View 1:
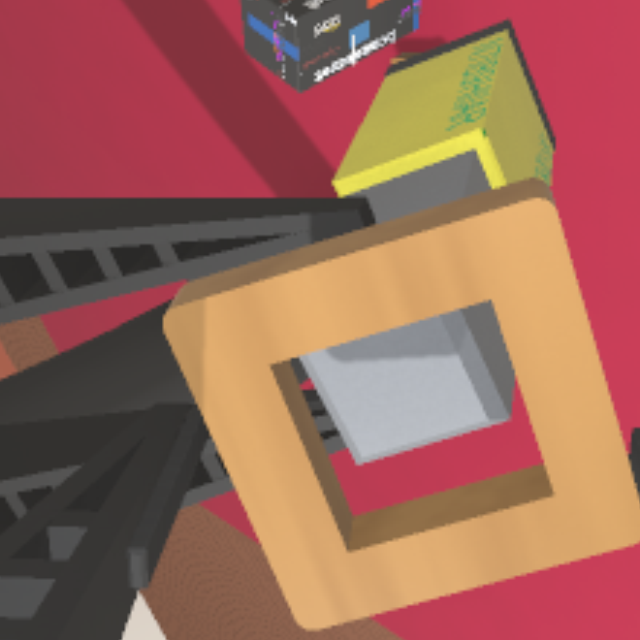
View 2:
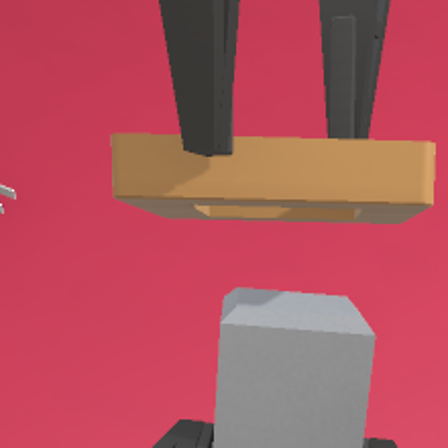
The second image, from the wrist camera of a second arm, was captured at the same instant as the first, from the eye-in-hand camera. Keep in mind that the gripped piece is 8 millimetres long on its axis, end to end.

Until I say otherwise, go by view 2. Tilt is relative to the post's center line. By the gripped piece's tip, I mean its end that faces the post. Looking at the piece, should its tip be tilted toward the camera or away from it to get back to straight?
away

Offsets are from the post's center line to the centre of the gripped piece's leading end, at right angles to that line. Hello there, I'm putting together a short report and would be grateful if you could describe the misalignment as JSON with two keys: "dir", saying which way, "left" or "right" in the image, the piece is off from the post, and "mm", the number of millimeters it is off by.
{"dir": "left", "mm": 3.4}

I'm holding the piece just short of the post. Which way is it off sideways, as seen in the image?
Left.

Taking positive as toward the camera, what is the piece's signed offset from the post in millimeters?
-5.7 mm

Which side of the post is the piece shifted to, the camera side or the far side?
The far side, 5.7 mm.

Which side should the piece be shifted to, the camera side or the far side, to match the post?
The camera side, 5.7 mm.

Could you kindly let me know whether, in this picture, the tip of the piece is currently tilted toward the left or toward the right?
The tip is tilted toward the right.

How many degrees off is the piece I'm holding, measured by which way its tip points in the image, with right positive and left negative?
4°

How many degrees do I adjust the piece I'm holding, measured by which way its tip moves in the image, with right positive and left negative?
-4°
